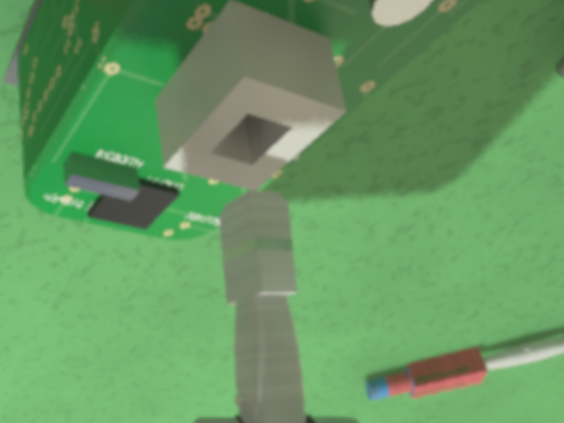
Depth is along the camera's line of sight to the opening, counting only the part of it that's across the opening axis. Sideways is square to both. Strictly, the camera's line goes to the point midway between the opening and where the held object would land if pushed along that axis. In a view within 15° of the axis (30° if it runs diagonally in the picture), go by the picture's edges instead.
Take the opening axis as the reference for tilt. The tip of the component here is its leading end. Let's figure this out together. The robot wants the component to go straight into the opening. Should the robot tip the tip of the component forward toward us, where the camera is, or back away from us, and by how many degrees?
Back away from us, 14.6 degrees.

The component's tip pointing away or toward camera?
toward

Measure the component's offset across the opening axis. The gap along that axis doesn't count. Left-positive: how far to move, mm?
-0.8 mm

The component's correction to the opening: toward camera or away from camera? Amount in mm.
Toward camera, 4.9 mm.

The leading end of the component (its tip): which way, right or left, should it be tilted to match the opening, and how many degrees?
Left, 4.0°

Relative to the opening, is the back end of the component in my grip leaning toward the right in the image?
No

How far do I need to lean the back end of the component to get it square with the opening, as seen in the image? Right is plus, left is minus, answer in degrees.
4.0°
